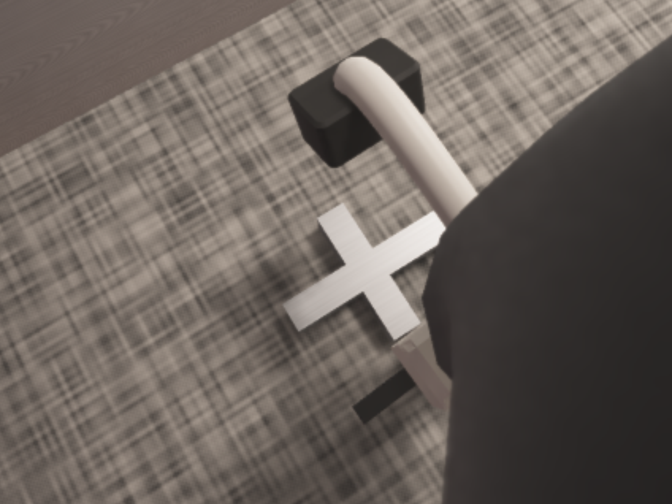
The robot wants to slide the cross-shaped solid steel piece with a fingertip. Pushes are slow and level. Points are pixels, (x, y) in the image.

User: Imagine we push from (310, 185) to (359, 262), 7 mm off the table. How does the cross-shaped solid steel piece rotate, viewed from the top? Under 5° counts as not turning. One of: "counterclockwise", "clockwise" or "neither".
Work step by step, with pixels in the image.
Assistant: In the image, it goes mostly down.
The center of mass is at (366, 272).
The push's line passes through the center of mass.
Pushing down, through the center of mass, slides it with almost no turn.
Answer: neither
